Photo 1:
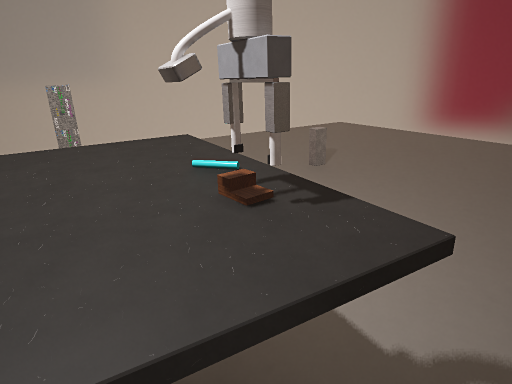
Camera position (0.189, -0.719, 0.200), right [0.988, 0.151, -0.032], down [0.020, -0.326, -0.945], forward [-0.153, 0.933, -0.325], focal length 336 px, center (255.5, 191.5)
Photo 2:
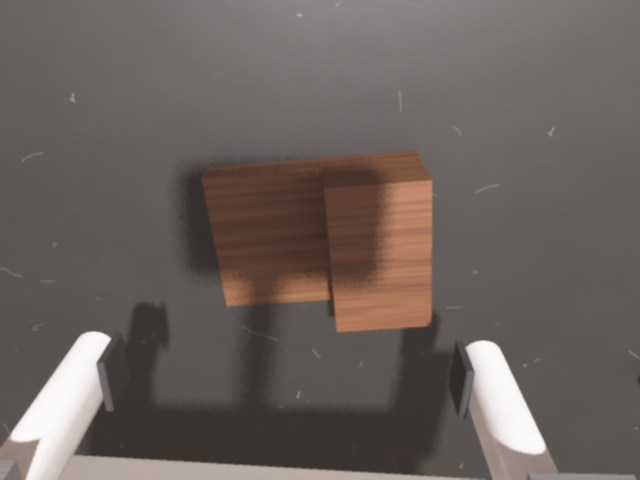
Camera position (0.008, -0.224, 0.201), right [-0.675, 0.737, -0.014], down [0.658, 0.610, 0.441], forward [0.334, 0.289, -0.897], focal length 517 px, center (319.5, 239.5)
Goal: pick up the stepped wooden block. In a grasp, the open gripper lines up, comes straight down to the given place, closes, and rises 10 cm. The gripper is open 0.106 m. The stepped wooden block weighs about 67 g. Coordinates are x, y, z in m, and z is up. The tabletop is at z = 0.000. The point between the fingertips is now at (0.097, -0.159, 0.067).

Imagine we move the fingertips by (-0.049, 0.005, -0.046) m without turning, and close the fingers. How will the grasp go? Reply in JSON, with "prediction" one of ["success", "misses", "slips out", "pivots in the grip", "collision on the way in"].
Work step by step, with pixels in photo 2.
Open fingertips: (252, 208) and (533, 214)
Their height above the table: 0.021 m
Way in: clear.
The fingers overlap it by 0.014 m from their tips.
Width at the pads: 0.036 m
Once gripped, the pads press on it head-on.
Weight: about 67 g
Center of mass: (344, 238), 0.019 m horizontally from the middle of where it's gripped
The pads can hold that.
Answer: {"prediction": "success"}

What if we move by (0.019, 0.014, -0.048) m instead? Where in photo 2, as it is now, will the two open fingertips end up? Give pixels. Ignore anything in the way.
(168, 326) and (415, 332)

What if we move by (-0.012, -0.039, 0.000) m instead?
(38, 260) and (395, 269)
